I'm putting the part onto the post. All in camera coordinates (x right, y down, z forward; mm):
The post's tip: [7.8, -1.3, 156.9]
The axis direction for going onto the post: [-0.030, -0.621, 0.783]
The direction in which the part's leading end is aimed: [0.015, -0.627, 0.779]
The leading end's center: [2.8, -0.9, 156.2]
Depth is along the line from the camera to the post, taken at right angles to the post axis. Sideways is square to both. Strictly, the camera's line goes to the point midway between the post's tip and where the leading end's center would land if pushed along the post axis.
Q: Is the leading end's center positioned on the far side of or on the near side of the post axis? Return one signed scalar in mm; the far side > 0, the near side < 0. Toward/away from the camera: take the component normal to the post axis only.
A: -0.6

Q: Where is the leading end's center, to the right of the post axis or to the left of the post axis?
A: Left

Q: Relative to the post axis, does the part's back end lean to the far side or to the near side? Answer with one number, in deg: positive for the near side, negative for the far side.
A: 0
